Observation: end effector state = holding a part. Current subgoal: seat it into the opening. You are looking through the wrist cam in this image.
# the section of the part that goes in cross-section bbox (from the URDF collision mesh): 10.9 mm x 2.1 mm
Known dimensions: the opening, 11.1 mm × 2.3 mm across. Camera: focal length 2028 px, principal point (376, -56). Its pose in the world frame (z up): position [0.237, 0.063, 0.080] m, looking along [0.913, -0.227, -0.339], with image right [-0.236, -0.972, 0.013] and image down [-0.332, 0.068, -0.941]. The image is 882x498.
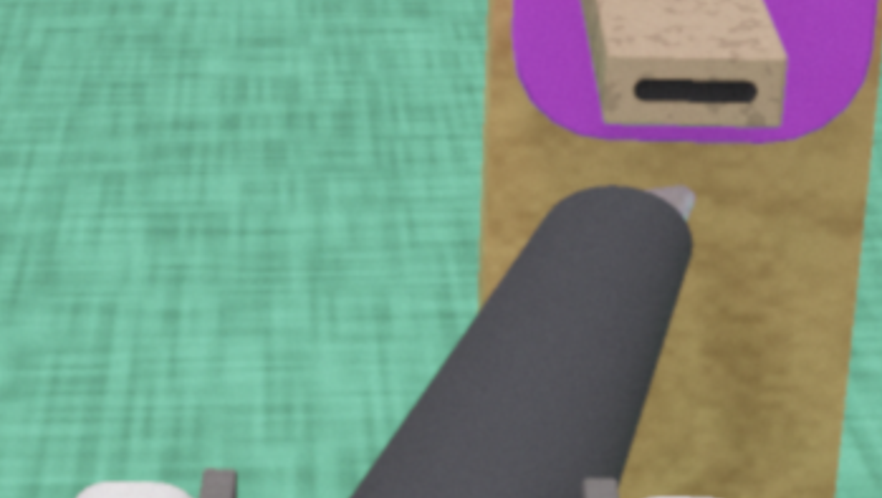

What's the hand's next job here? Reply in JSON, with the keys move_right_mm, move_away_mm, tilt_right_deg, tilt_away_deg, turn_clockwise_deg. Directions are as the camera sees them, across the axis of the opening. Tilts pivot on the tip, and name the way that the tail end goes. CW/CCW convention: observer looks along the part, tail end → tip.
{"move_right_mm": 7.5, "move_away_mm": -4.7, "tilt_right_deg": 17, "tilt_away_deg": 5, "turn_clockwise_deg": 17}
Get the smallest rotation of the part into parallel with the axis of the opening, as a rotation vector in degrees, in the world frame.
[0, 0, 18]
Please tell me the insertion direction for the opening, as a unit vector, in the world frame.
[0.97, -0.26, 0.00]
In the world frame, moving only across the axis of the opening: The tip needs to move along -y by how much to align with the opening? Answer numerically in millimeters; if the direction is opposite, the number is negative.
5.6
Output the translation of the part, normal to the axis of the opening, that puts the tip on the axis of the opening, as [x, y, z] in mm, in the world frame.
[-1.5, -5.6, 6.7]
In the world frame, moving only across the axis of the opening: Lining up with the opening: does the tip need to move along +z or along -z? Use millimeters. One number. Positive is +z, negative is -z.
6.7
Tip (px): (634, 201)
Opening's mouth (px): (695, 91)
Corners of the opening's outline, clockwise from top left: (634, 77), (757, 80), (755, 104), (633, 101)
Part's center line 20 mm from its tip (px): (580, 311)
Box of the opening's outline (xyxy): [633, 77, 757, 104]
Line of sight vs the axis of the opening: 25 deg
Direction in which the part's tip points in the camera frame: [0.33, -0.31, 0.89]
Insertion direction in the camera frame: [0.02, -0.34, 0.94]
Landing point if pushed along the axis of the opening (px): (625, 157)
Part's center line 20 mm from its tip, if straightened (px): (659, 321)
